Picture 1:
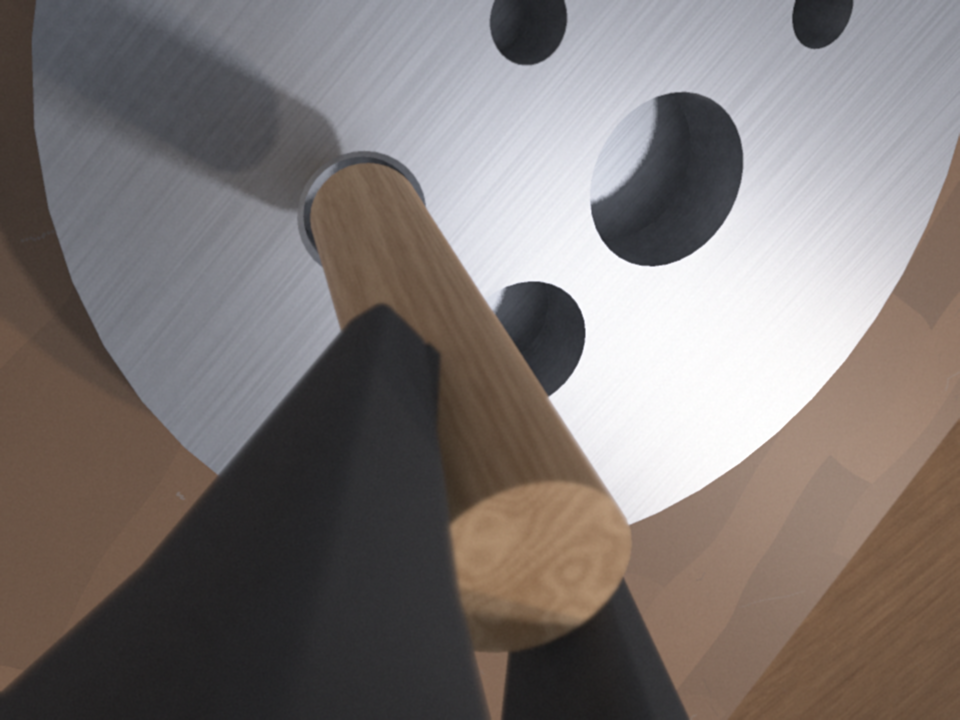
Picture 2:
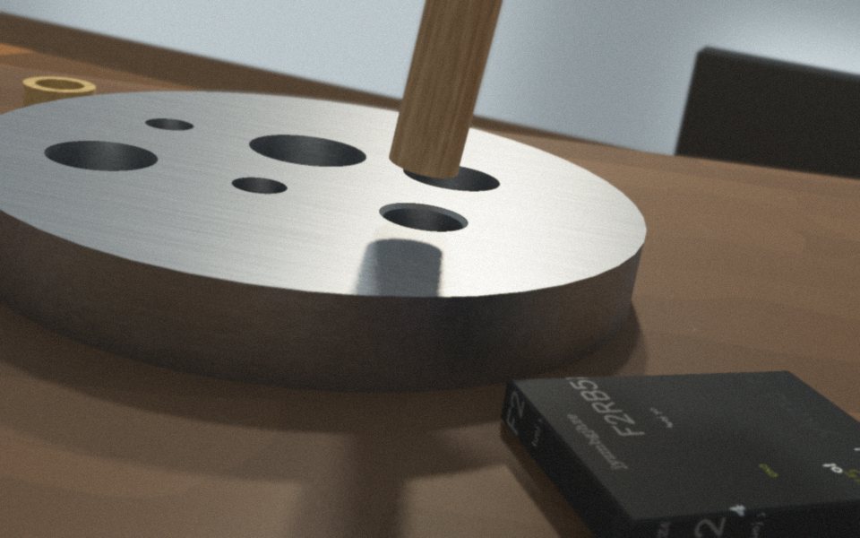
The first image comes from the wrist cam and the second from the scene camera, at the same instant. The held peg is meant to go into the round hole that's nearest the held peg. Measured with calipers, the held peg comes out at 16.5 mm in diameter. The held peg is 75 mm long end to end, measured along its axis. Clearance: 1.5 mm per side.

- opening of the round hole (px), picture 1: (363, 217)
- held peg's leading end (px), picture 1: (366, 217)
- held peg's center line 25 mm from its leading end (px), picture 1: (398, 288)
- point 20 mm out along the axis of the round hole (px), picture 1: (395, 255)
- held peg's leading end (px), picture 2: (423, 165)
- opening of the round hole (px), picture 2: (423, 216)
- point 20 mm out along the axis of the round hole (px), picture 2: (435, 135)
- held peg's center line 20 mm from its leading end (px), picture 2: (444, 81)
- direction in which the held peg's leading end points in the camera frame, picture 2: [-0.24, 0.90, 0.36]
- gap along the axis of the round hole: 14 mm
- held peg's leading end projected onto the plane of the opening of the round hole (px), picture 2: (415, 221)
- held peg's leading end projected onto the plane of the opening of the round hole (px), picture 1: (347, 194)
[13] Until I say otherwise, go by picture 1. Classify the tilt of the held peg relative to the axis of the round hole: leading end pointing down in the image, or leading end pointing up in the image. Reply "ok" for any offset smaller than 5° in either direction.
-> ok
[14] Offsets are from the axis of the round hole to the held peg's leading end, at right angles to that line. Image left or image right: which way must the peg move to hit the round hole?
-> Image right
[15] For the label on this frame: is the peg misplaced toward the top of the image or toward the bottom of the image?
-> Top
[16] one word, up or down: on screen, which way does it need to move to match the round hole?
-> down
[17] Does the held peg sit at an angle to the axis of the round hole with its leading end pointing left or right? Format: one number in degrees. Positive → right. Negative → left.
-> 5
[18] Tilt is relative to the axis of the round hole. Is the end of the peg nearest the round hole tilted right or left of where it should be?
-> right
